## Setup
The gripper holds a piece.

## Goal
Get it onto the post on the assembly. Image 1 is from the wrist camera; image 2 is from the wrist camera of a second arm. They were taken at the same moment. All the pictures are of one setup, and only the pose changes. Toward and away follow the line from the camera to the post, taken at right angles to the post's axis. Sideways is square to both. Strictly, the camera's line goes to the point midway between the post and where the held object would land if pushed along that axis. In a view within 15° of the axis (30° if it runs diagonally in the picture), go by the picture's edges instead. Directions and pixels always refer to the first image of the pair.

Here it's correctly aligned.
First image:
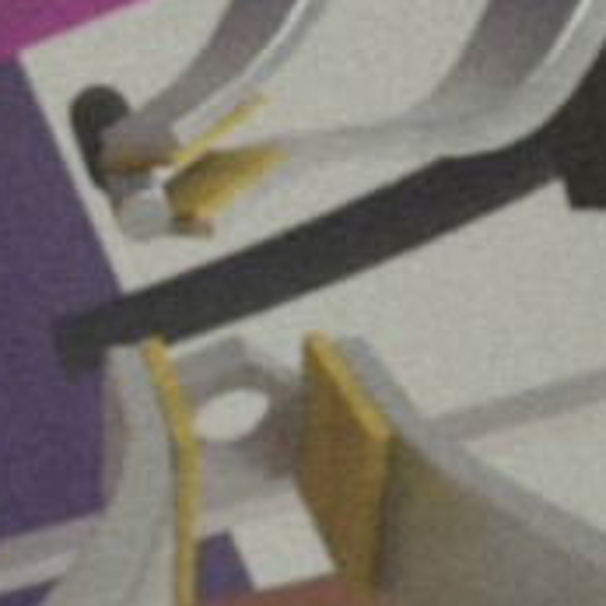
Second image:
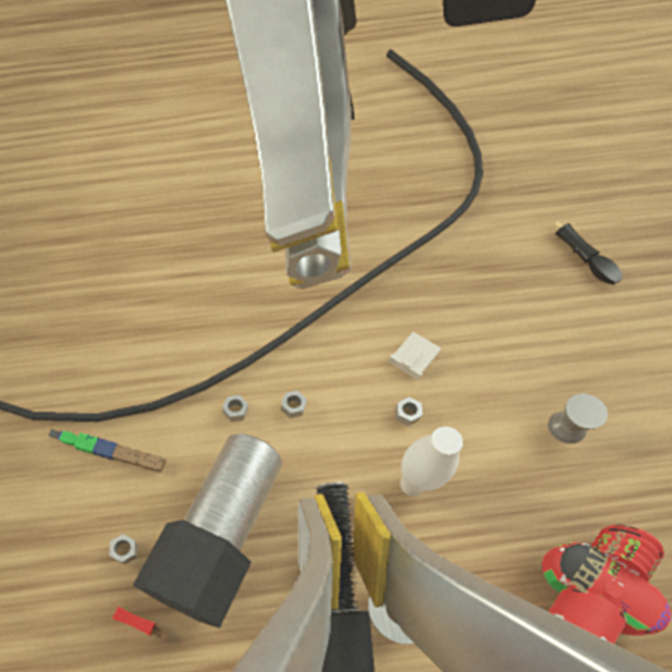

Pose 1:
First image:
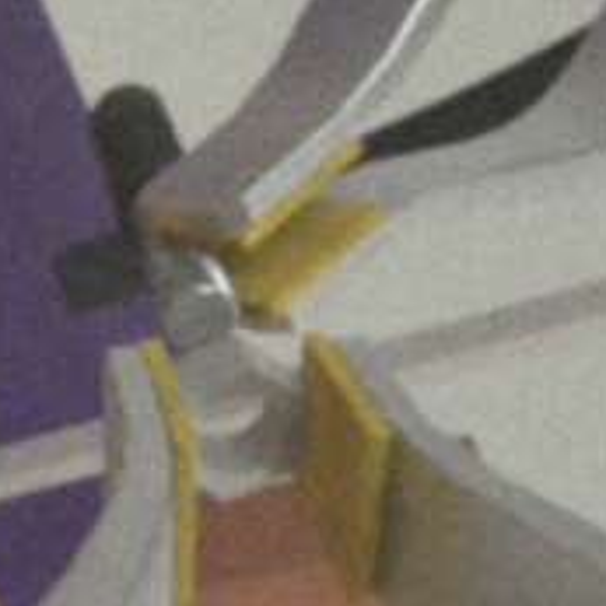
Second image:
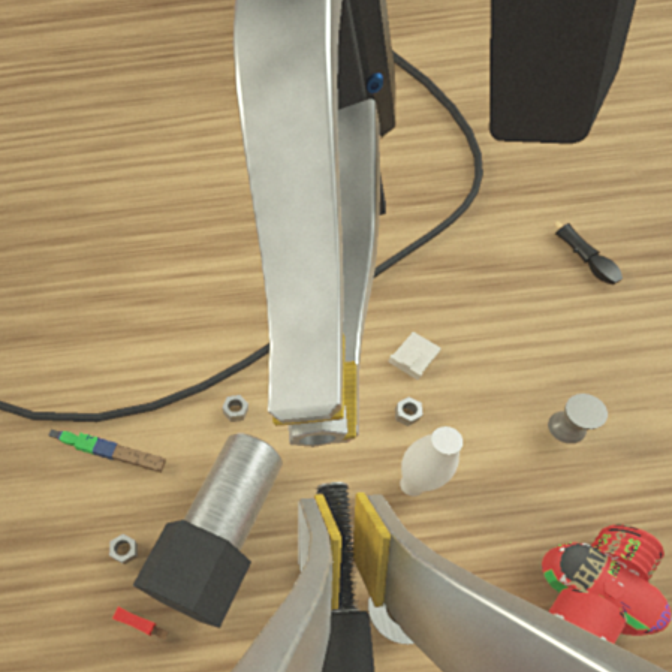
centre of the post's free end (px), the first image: [202, 319]
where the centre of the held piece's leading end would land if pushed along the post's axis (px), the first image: [200, 340]

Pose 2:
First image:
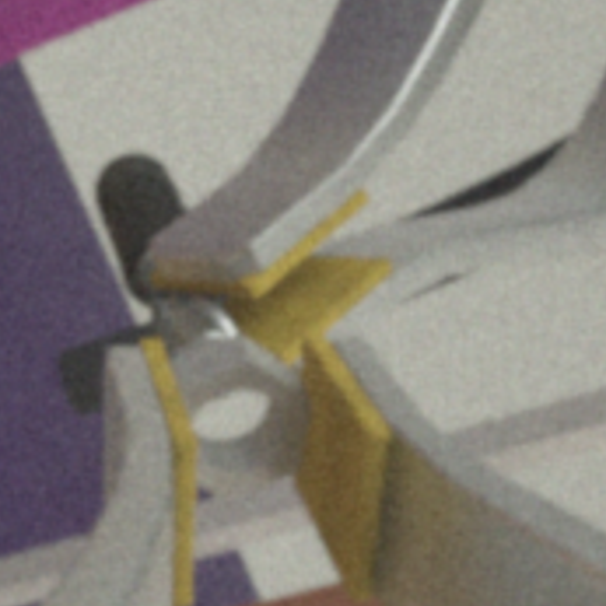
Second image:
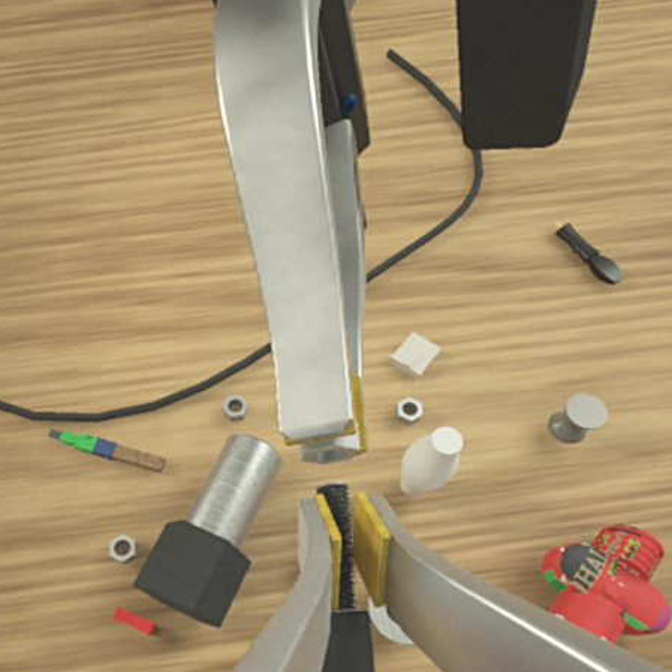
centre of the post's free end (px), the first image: [211, 368]
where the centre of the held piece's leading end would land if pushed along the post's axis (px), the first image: [210, 368]

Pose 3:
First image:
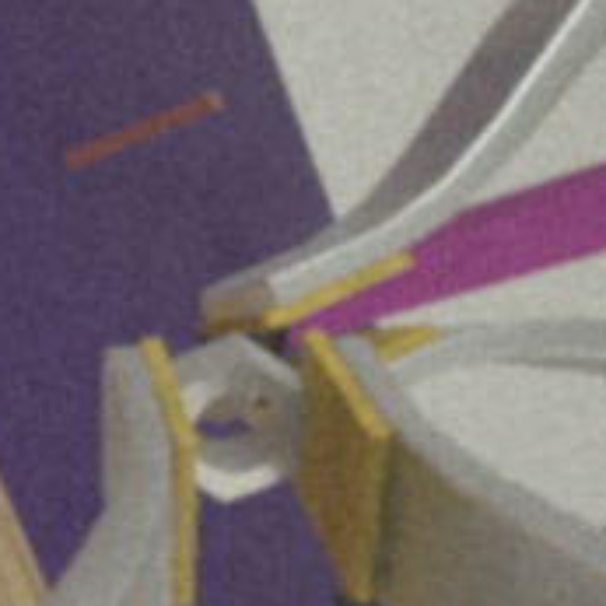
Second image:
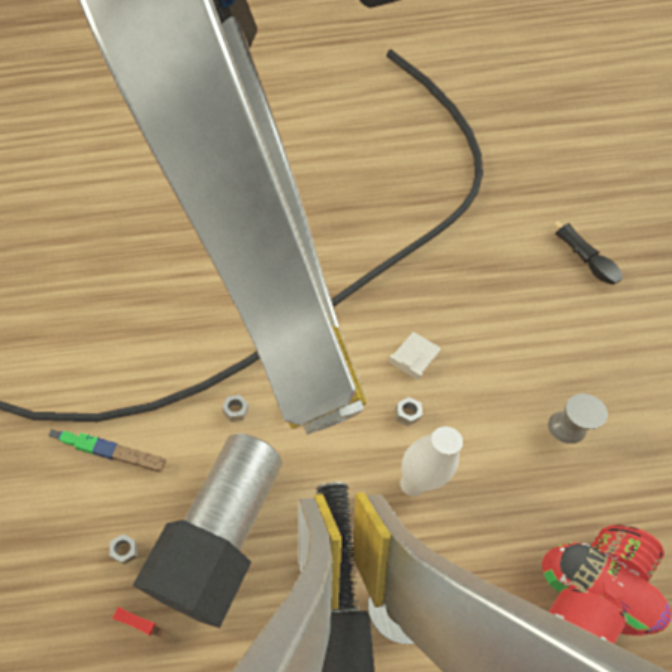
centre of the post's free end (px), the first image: [219, 388]
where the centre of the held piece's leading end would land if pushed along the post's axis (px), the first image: [237, 369]
